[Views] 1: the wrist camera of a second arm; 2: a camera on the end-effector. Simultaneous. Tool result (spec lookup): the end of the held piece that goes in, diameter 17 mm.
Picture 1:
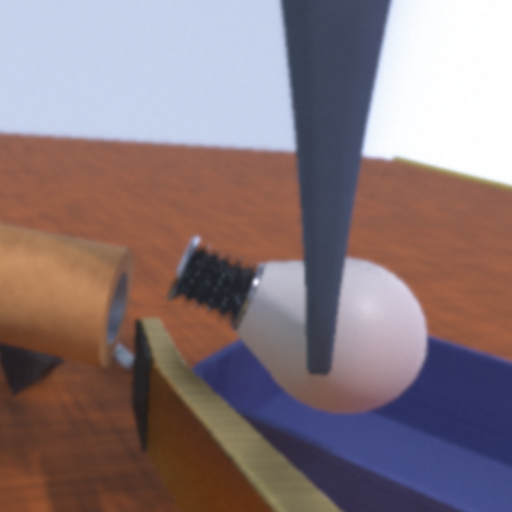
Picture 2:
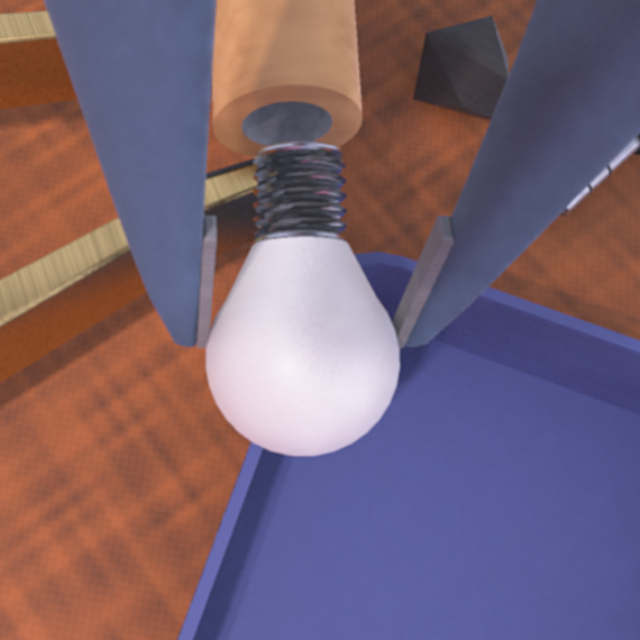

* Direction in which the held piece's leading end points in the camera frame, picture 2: [0.00, -1.00, 0.10]
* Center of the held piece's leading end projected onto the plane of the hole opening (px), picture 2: (296, 89)
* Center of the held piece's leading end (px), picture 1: (180, 268)
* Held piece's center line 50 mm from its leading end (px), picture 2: (302, 430)
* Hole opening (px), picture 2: (286, 125)
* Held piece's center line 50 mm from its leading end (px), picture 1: (395, 359)
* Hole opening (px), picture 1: (117, 308)
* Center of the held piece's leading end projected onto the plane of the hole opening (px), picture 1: (124, 257)
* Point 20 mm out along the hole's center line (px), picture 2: (290, 217)
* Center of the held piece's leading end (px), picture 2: (299, 153)
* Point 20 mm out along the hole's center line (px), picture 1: (200, 326)

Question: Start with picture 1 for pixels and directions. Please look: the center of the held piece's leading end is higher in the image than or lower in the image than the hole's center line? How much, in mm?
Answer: Higher, 12.3 mm

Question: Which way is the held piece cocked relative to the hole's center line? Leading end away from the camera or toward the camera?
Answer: Toward

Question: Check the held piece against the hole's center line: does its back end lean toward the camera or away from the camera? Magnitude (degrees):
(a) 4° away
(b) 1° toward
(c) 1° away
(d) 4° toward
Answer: a

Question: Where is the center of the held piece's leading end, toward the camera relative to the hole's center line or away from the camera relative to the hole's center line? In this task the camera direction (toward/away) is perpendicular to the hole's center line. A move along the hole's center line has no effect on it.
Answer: Toward
